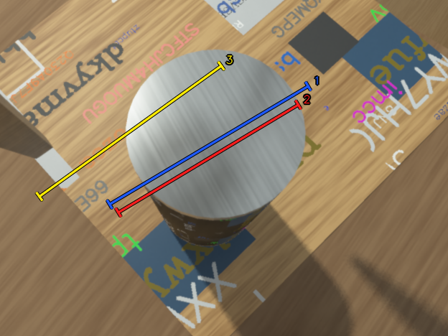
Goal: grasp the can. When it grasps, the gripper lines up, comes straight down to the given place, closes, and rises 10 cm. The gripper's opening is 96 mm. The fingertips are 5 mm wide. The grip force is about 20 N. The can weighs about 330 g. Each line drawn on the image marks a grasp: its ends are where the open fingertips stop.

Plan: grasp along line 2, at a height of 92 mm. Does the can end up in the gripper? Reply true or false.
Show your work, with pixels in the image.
Open fingertips: (118, 212) and (298, 104)
Way in: clear.
The fingers overlap it by 30 mm from their tips.
Width at the pads: 65 mm
Once gripped, the pads press on it head-on.
Weight: about 330 g
Center of mass: (209, 175), 1 mm horizontally from the middle of where it's gripped
The pads can hold that.
Answer: true
